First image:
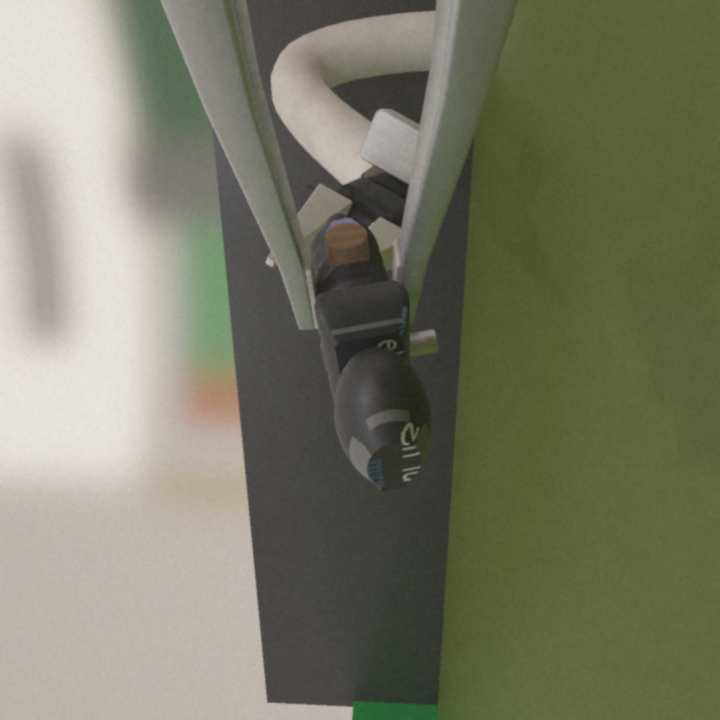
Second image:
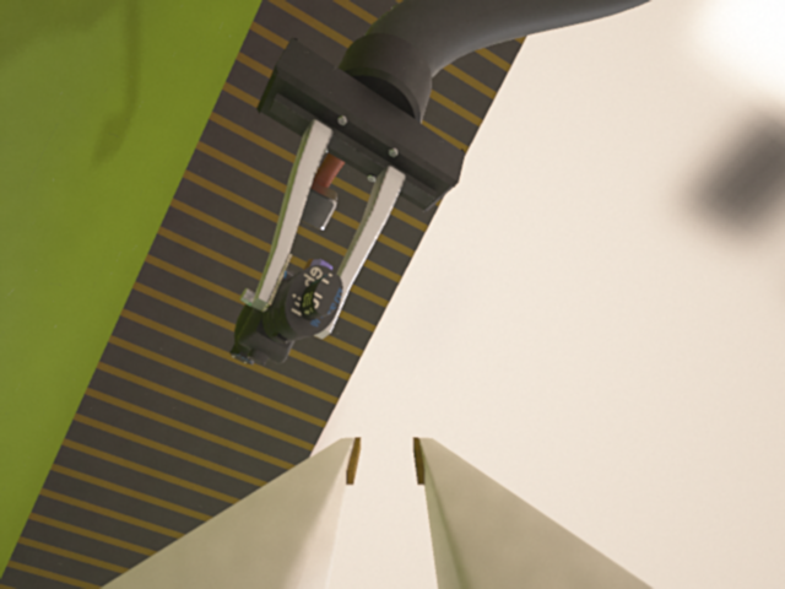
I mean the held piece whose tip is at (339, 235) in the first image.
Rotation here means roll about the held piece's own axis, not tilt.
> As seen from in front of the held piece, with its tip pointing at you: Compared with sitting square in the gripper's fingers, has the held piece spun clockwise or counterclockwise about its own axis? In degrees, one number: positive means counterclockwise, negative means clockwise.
-3

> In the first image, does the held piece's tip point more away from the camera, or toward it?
Away

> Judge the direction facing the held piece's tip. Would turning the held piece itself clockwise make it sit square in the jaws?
No

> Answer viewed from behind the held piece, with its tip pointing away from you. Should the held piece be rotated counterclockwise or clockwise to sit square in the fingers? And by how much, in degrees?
Clockwise, 3 deg
